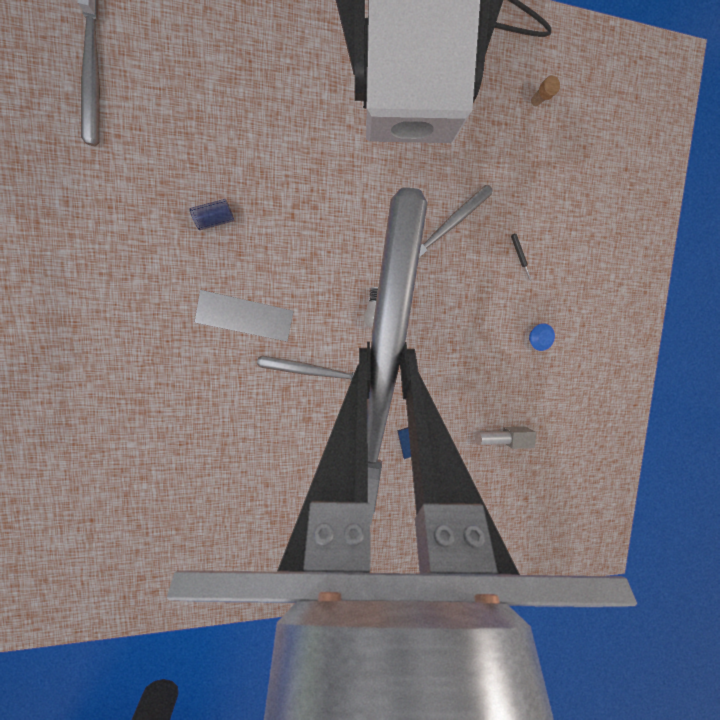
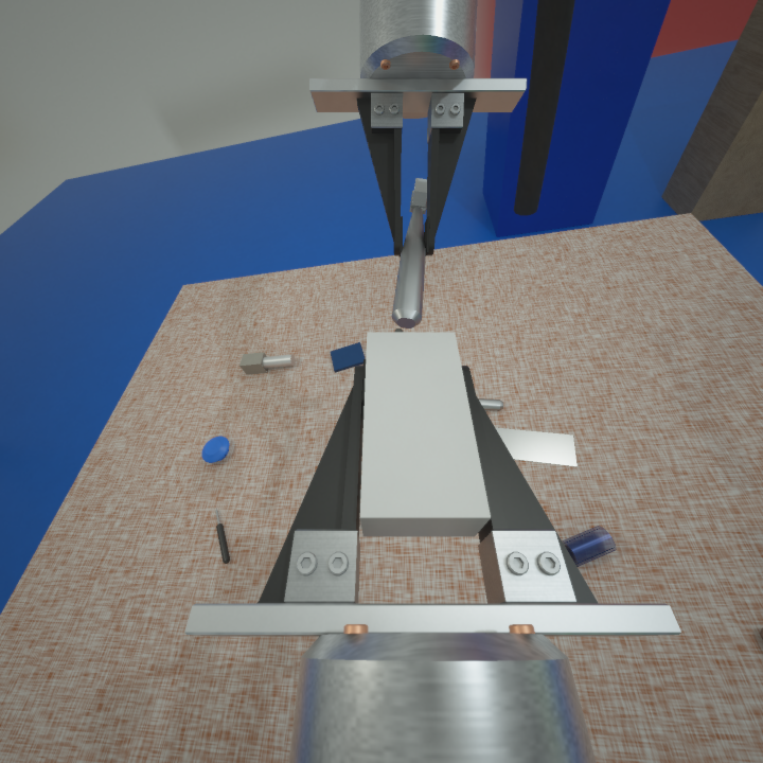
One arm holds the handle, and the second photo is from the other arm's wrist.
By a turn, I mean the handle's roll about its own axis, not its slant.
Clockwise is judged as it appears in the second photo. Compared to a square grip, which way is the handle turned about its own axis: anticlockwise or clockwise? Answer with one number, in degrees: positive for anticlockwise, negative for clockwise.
-6

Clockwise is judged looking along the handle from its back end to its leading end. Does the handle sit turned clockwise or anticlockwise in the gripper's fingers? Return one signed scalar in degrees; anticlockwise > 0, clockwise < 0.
6

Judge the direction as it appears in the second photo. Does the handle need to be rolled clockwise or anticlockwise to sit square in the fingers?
anticlockwise

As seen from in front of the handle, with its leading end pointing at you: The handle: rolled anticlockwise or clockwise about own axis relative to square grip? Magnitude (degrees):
6° clockwise
